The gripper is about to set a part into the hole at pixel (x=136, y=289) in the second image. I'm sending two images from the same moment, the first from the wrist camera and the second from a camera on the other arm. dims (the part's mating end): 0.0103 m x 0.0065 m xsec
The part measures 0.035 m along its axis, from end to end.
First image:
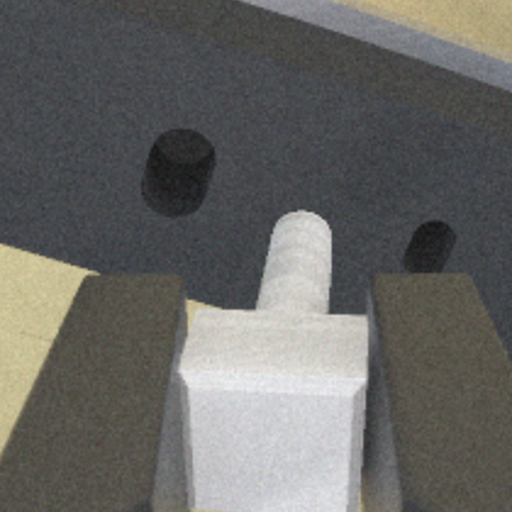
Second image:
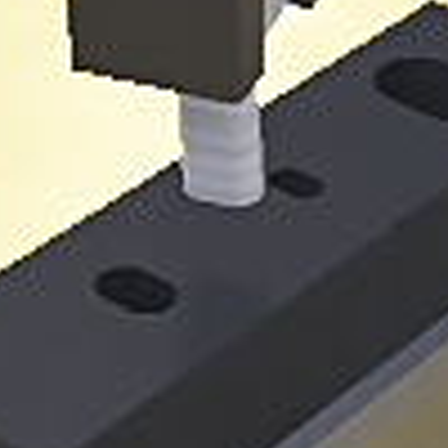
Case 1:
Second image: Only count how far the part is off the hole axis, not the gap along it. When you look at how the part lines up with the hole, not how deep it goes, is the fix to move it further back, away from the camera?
No
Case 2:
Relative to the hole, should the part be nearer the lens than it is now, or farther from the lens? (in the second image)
Nearer
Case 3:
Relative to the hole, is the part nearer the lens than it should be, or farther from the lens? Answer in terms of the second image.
Farther
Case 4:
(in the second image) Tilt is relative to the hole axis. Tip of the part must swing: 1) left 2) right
1
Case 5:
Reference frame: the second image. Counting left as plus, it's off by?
-11 mm
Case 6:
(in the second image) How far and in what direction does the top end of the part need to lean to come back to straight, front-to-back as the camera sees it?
4° away from the camera
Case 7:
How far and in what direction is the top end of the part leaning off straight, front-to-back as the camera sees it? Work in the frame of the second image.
4° toward the camera
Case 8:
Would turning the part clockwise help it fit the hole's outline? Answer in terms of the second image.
Yes.
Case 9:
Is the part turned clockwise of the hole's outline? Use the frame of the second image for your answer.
No.
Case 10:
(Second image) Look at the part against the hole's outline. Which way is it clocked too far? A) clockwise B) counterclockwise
B
